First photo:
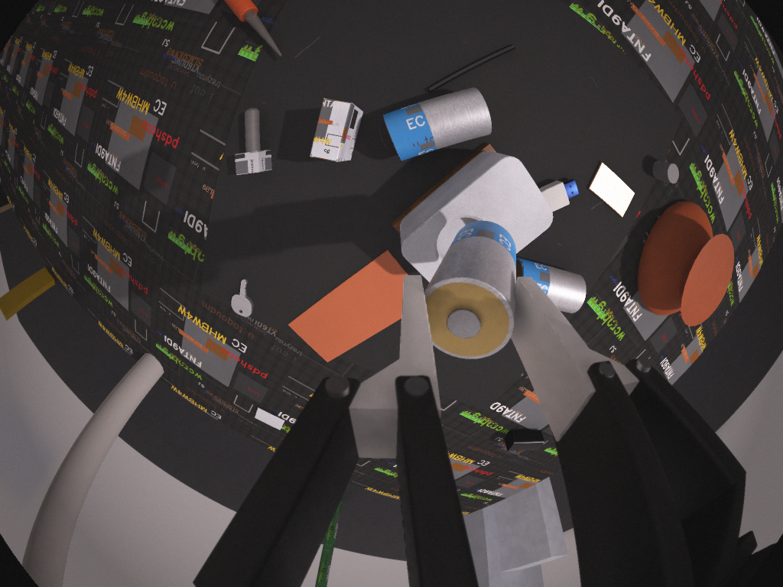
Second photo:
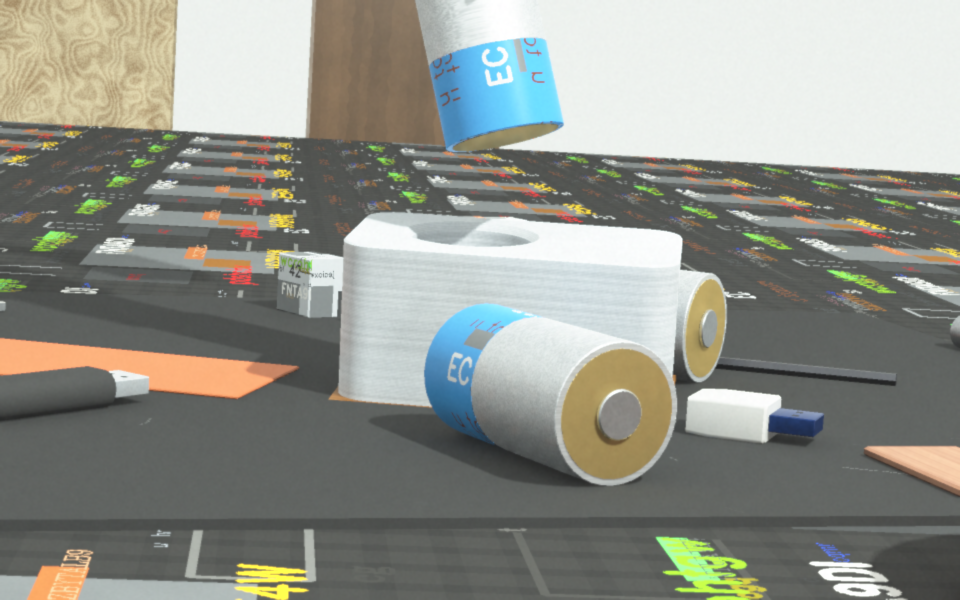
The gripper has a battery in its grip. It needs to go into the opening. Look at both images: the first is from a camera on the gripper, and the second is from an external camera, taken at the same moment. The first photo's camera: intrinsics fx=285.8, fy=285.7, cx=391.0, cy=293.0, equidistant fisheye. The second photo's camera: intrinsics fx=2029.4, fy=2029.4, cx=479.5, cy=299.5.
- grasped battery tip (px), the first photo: [484, 251]
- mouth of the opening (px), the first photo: [464, 245]
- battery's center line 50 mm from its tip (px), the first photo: [469, 304]
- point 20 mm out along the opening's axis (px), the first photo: [472, 259]
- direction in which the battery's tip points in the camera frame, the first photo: [0.38, -0.50, 0.78]
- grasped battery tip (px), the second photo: [505, 138]
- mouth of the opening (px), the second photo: [471, 233]
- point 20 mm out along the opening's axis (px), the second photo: [475, 162]
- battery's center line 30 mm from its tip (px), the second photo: [483, 32]
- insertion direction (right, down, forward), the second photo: [-0.05, 0.98, 0.21]
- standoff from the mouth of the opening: 26.7 mm
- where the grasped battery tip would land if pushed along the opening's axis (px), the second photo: [500, 233]
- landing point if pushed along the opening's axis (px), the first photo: [471, 233]
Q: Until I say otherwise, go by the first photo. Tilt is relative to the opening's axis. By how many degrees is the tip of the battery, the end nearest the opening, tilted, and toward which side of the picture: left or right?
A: 22° to the right
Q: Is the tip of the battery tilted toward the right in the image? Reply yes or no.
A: yes
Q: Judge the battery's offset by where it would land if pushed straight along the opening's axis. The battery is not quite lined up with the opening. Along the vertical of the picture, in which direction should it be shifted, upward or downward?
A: Downward
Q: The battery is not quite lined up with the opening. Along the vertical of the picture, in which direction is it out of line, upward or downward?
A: Upward
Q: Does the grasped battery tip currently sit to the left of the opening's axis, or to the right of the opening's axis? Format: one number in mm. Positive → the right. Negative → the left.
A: +3.3
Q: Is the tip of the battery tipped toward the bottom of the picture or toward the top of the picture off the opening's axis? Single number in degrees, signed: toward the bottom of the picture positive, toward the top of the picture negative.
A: -1
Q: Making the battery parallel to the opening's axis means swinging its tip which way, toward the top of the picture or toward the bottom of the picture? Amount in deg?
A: down, 1 degree
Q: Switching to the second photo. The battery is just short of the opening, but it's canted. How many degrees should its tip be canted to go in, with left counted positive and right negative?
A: +15°
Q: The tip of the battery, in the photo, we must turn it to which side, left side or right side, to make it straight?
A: left
